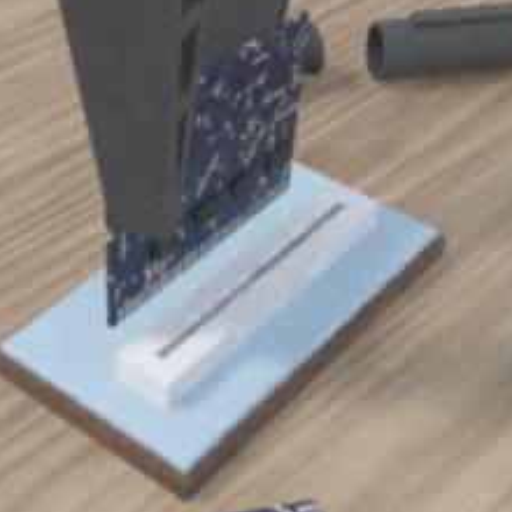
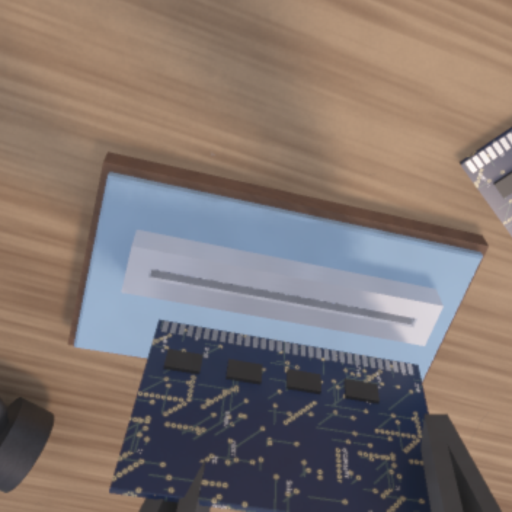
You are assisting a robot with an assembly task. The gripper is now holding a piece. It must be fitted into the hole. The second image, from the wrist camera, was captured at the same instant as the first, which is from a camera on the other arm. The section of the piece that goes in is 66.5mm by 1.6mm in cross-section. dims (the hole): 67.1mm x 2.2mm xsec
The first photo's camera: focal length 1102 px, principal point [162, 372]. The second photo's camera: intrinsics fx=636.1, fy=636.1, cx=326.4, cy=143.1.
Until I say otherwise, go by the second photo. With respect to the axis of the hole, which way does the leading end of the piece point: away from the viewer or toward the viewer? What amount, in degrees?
1° toward
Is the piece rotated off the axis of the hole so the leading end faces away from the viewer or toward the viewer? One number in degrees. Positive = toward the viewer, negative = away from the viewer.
1
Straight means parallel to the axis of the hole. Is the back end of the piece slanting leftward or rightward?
It slants leftward.
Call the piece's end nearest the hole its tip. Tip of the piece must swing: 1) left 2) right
1
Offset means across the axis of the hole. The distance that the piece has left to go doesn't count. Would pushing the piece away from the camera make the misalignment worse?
Yes
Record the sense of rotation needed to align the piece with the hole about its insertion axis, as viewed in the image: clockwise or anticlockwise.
clockwise
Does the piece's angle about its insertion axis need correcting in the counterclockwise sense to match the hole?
No.
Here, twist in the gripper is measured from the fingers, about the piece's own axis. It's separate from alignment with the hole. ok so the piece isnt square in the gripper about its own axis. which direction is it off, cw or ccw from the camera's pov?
cw
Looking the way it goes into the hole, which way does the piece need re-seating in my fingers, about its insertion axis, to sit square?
Counterclockwise
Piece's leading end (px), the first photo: [205, 252]
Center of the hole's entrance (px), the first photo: [257, 273]
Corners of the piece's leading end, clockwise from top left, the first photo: [110, 323], [280, 189], [286, 191], [116, 326]
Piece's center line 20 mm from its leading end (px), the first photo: [209, 174]
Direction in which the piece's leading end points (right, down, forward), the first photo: [-0.02, 0.74, 0.67]
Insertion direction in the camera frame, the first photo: [-0.01, 0.69, 0.73]
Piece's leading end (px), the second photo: [291, 344]
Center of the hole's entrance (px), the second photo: [288, 299]
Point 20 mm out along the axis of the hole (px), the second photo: [293, 358]
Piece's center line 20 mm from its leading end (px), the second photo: [290, 409]
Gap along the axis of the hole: 2.2 mm
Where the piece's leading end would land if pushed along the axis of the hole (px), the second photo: [291, 338]
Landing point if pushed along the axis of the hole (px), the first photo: [204, 259]
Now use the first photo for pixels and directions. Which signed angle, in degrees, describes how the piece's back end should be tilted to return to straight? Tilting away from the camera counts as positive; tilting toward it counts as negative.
-4°
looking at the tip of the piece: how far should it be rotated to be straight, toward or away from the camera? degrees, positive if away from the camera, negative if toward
+4°
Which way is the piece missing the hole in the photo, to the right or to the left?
It's missing it to the left.
